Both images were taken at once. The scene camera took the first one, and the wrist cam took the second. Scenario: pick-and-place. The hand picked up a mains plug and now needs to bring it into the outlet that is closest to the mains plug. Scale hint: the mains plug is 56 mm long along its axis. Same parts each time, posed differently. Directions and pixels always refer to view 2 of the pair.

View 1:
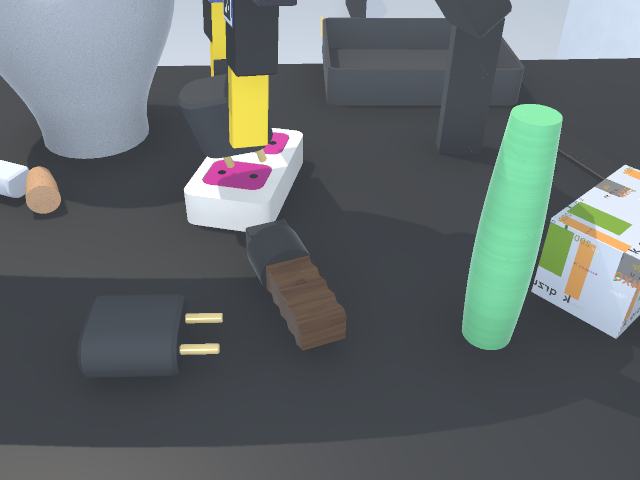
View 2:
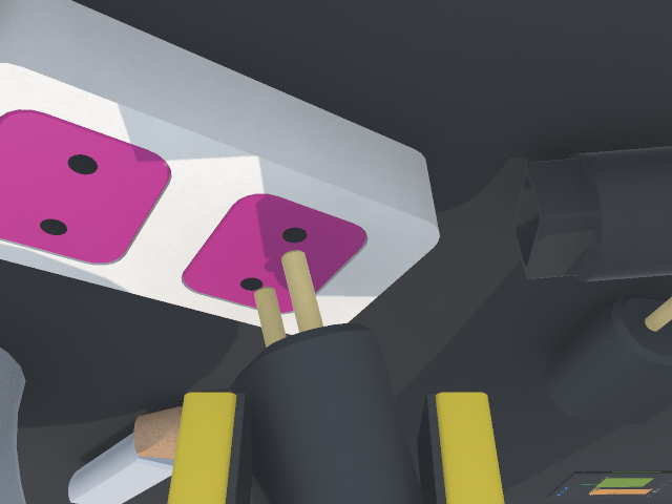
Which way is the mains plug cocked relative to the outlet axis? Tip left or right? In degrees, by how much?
13 degrees left
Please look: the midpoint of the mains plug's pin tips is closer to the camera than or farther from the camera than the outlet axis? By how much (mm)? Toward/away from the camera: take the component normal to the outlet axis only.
6 mm closer
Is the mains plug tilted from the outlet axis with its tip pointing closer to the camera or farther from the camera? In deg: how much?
17 degrees closer
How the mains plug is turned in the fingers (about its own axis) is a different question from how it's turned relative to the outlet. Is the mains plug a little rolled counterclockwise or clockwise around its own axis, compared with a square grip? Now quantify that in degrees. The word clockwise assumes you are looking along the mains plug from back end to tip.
22 degrees clockwise
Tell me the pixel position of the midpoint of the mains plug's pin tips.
x=277, y=272
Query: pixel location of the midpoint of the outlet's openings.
x=272, y=260

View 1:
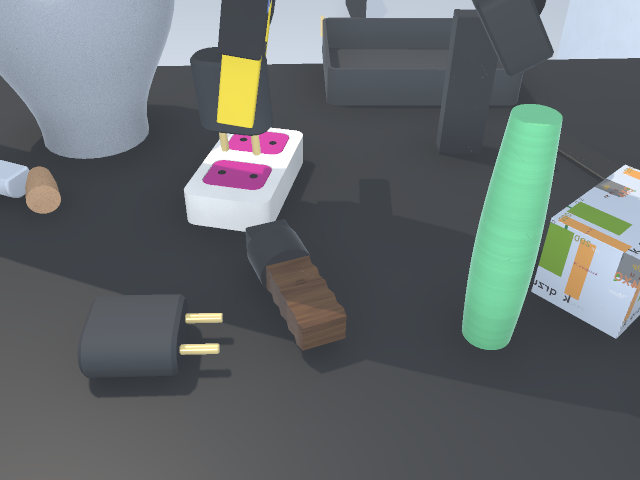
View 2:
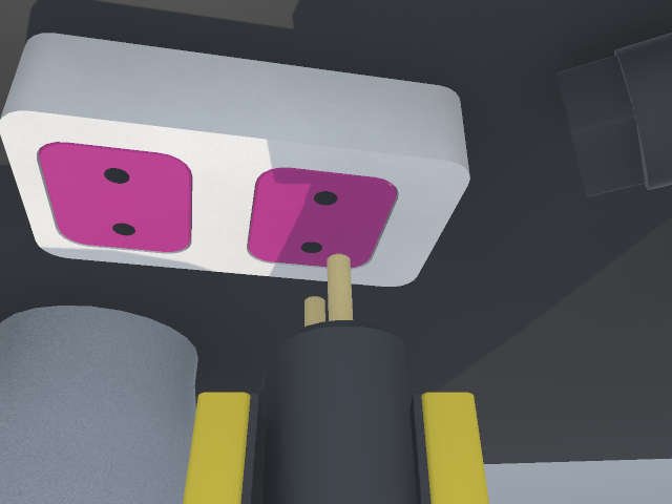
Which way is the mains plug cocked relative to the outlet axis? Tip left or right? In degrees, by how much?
2 degrees left
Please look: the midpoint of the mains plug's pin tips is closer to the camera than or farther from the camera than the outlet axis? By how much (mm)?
3 mm closer
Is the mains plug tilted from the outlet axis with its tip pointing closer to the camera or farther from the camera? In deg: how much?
4 degrees closer
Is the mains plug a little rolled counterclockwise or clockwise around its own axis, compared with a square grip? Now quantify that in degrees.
15 degrees clockwise
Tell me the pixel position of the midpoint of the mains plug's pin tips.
x=325, y=279
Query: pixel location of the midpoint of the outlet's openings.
x=318, y=224
